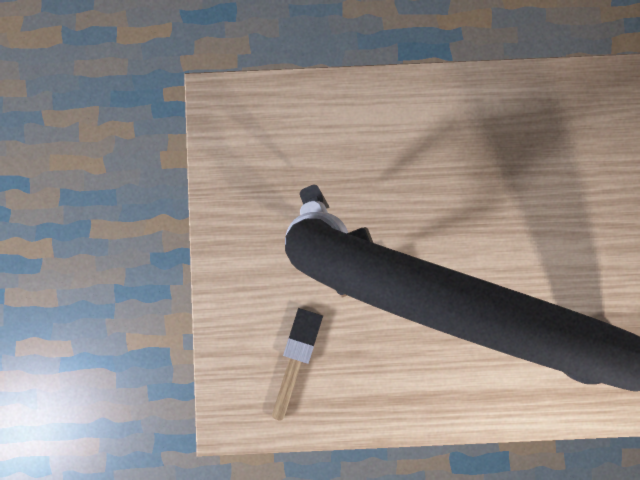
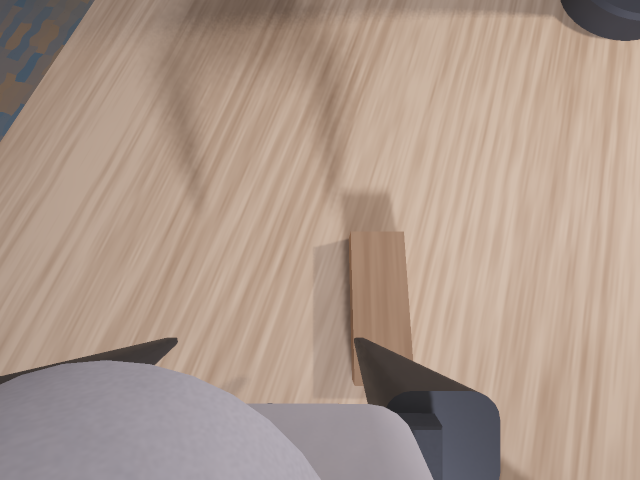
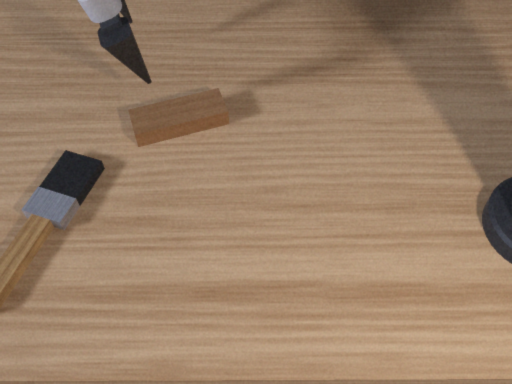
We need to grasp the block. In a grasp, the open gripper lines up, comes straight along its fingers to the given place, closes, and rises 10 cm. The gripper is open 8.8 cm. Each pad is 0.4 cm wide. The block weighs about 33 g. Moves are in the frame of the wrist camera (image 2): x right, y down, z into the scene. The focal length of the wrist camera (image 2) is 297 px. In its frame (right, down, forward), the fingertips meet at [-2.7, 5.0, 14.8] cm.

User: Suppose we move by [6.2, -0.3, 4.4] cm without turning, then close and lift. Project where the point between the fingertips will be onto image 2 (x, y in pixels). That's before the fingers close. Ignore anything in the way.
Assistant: [373, 312]

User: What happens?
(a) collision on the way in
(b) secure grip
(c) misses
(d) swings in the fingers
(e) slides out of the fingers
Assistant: b

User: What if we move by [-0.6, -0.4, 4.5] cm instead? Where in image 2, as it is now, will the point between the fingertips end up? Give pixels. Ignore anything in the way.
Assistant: [268, 311]

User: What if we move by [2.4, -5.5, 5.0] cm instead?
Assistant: [315, 232]

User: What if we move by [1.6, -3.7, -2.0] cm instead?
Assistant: [294, 270]

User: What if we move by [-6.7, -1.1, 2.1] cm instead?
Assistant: [154, 308]

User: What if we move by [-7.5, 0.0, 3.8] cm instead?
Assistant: [156, 320]

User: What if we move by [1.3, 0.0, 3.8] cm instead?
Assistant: [297, 320]
